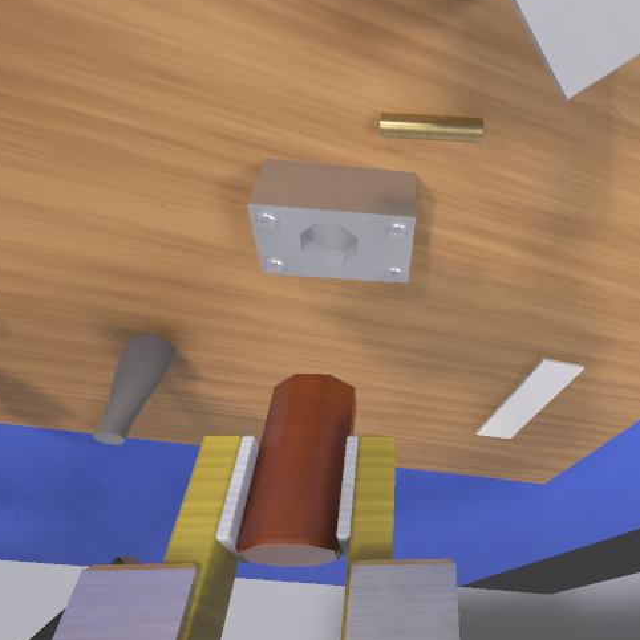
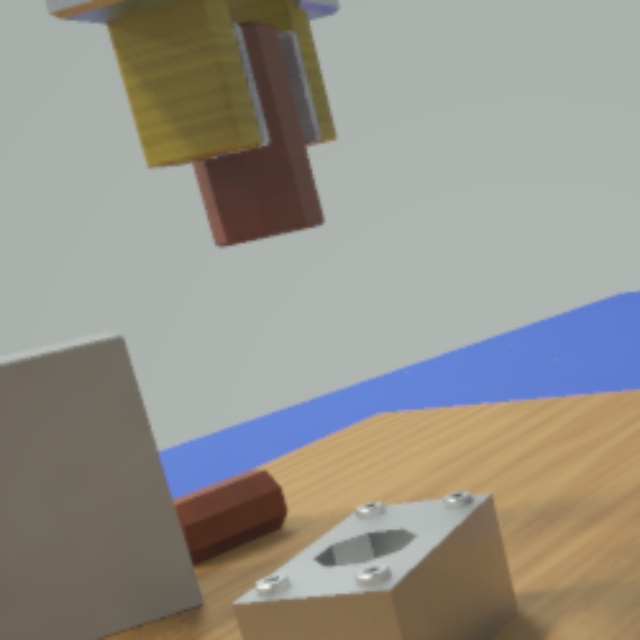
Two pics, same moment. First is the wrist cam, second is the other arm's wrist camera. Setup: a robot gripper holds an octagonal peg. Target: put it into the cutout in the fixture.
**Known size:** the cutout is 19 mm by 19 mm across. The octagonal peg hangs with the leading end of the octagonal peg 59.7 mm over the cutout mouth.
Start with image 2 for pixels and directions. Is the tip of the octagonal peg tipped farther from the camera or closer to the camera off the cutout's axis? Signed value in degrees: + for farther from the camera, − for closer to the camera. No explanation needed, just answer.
0
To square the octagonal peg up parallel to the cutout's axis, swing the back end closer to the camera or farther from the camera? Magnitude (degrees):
0°
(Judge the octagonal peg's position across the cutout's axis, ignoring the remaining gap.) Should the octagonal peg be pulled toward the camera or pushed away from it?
pulled
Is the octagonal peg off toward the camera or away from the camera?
away from the camera
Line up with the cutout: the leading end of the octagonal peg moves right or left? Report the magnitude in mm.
2 mm right
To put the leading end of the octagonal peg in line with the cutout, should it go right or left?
right
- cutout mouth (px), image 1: (329, 245)
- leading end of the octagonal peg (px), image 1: (317, 393)
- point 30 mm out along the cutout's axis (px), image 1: (316, 312)
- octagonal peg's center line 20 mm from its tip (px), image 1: (303, 475)
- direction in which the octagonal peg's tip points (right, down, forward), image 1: [-0.03, -0.73, 0.68]
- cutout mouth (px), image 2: (365, 547)
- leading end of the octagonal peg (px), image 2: (271, 236)
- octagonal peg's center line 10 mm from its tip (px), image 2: (256, 181)
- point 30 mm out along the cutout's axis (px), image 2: (326, 395)
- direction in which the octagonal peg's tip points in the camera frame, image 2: [0.21, 0.94, 0.27]
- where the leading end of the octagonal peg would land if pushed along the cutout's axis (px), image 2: (351, 541)
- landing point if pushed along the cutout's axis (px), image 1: (343, 234)
